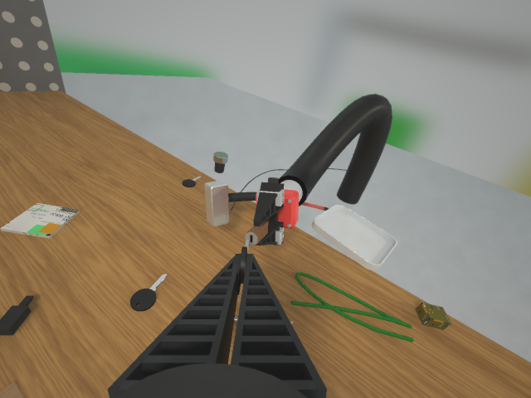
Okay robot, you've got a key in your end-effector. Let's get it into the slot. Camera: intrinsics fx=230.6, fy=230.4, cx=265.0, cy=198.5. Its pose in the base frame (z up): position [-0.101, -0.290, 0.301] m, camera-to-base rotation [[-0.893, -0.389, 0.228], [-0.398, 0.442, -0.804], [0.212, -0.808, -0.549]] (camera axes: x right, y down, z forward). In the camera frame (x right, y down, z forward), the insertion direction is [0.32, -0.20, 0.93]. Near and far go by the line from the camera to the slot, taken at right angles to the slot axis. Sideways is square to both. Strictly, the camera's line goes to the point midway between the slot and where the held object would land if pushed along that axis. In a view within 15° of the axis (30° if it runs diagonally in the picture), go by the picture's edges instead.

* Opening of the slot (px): [251, 238]
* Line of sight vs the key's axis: 25.7 deg
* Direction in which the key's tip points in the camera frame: [-0.01, -0.26, 0.97]
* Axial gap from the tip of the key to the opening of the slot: 9.6 mm
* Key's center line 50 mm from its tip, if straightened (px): [221, 266]
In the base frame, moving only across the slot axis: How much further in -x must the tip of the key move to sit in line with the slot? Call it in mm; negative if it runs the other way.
0.1
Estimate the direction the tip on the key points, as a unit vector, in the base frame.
[0.33, -0.89, -0.33]
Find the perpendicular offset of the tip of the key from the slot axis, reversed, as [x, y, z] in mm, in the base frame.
[-0.1, 0.0, 0.0]
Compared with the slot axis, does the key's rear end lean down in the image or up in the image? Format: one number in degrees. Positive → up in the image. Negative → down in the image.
-15.8
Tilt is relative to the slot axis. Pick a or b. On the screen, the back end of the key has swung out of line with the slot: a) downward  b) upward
a
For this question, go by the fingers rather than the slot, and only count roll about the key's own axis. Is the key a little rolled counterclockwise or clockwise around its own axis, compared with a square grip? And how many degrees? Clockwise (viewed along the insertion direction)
Can't tell exactly from this view: probably between 18.0 deg clockwise and 18.0 deg counterclockwise. A closer look or another angle would help.
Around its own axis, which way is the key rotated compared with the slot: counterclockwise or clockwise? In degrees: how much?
Can't tell exactly from this view: somewhere between 6.0 deg clockwise and 30.0 deg counterclockwise. A closer look or another angle would help.
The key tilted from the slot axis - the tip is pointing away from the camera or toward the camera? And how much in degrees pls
Away, 11.6 deg
